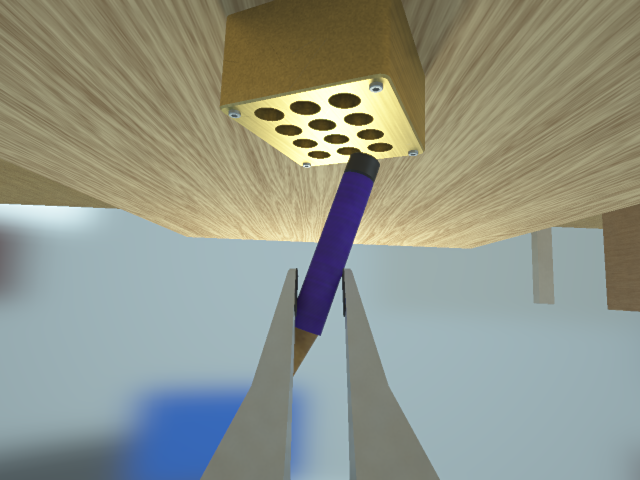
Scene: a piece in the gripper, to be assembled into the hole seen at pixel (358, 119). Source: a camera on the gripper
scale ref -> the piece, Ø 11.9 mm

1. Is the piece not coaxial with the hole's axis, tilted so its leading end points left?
no
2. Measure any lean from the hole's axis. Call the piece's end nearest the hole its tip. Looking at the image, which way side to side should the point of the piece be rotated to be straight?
Left
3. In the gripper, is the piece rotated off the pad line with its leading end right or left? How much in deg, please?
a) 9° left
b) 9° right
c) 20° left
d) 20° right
d
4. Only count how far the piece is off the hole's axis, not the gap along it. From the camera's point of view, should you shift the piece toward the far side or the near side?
The far side
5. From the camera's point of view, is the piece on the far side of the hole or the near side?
The near side
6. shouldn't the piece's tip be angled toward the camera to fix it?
yes
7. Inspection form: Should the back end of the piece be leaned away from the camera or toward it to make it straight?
The back end should be leaned 6° away from the camera.
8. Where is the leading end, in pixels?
[365, 158]
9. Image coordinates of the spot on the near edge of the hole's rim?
[358, 112]
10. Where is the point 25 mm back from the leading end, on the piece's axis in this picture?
[343, 220]
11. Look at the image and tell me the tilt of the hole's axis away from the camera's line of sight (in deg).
65
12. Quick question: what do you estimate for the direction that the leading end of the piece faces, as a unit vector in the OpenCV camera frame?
[0.34, -0.92, 0.19]
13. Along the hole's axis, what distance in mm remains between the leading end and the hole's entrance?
22 mm
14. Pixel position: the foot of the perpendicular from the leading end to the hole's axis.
[357, 170]
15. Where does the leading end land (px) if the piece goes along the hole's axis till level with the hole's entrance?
[367, 102]
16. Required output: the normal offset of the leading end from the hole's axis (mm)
15
